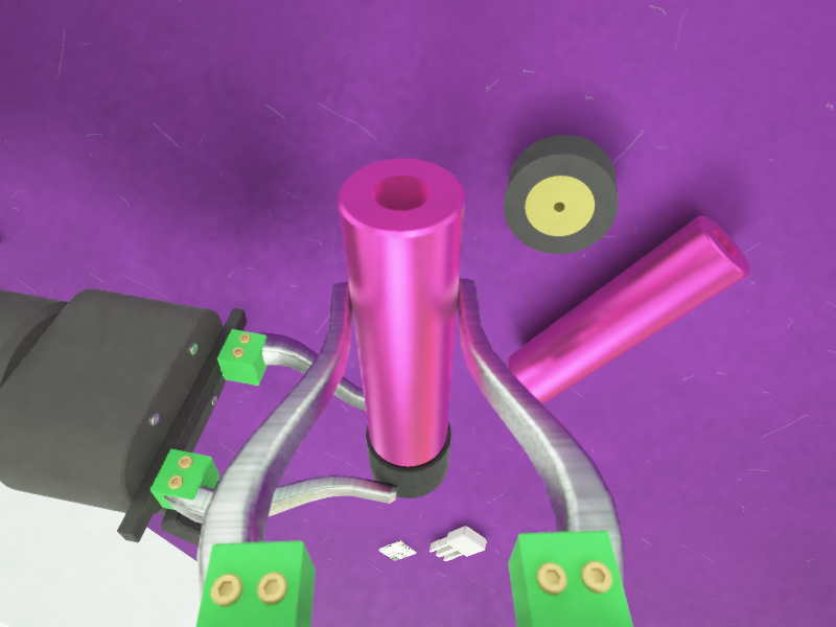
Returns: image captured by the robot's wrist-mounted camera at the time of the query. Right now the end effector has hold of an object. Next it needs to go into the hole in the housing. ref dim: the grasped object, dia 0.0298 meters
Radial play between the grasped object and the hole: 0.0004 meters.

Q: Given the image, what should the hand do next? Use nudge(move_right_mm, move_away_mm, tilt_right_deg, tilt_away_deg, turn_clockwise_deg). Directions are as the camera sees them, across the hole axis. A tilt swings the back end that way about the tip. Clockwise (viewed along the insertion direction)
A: nudge(0.1, 2.1, 0, 0, 0)
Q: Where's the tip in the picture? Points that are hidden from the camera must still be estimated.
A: x=408, y=429
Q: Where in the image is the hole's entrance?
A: x=408, y=432
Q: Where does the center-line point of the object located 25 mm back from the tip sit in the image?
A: x=407, y=394
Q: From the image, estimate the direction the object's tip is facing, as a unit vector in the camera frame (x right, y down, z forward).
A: [0.01, 0.66, 0.75]
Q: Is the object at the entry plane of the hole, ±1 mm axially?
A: No
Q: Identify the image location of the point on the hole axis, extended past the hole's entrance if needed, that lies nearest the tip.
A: x=408, y=425
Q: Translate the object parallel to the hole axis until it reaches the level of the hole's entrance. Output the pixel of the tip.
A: x=408, y=437
